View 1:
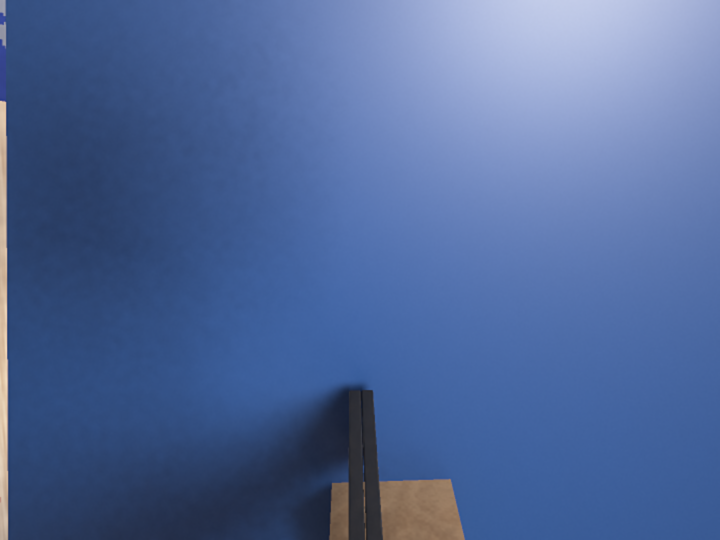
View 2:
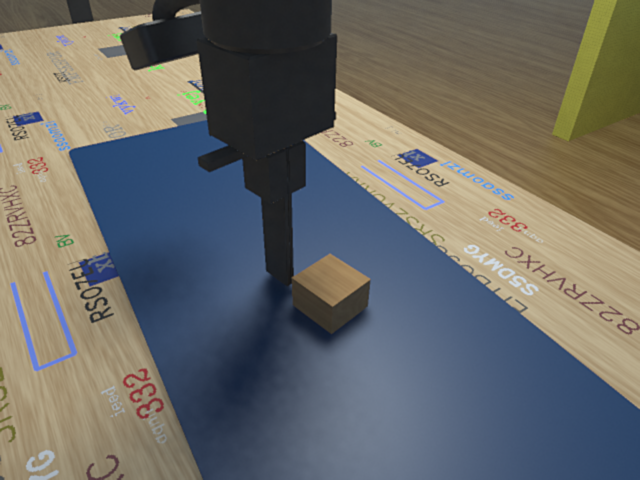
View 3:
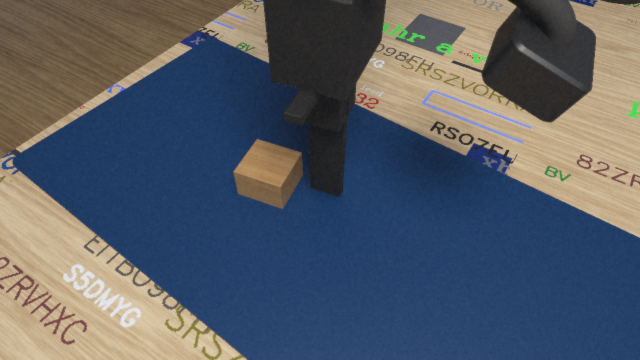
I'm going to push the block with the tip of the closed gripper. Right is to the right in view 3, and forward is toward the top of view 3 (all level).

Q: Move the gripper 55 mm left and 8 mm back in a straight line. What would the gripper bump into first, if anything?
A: The block
